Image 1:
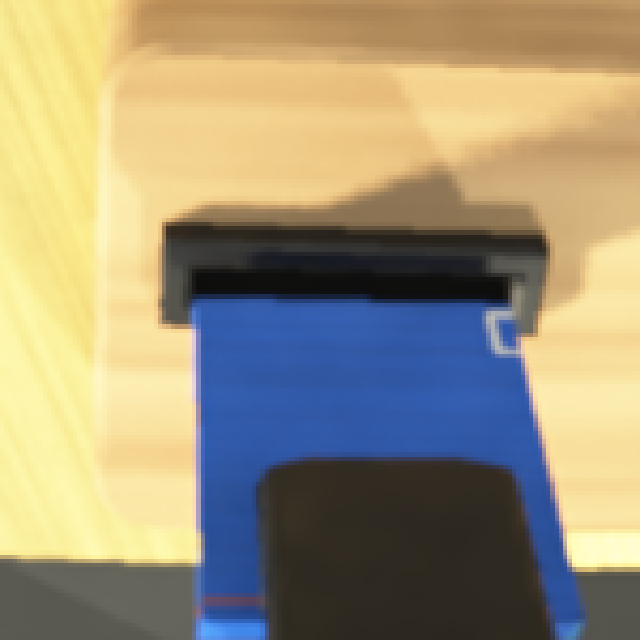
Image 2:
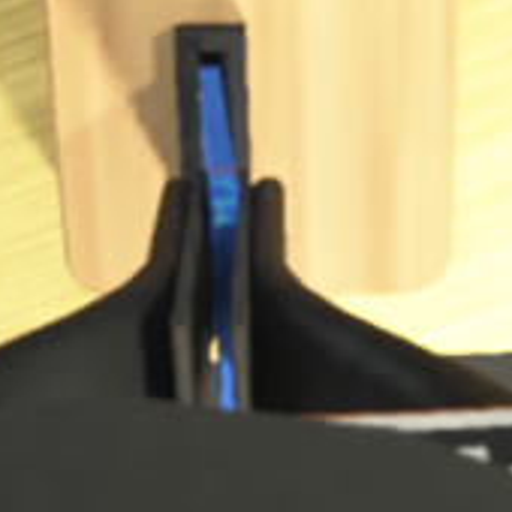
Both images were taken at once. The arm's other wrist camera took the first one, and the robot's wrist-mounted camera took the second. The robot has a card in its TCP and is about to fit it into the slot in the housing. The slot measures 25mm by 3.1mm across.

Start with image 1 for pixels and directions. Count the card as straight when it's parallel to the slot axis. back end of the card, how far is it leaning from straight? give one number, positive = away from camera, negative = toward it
+5°

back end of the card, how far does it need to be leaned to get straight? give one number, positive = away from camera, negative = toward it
-5°
